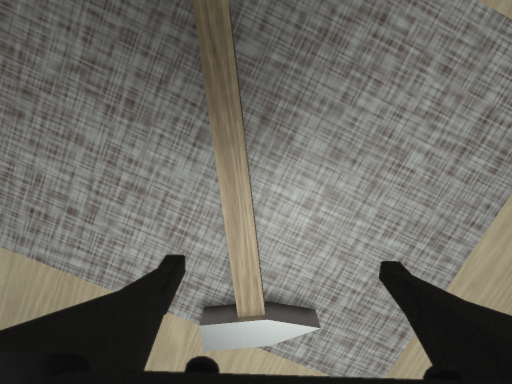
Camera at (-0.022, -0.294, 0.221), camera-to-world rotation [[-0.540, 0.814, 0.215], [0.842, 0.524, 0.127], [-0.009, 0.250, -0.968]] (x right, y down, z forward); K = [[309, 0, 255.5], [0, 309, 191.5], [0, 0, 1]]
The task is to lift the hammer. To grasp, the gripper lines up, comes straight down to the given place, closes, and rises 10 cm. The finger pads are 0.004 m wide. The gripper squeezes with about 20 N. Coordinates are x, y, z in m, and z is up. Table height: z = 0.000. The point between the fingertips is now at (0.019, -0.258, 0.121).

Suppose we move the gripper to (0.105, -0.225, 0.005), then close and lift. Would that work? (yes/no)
yes
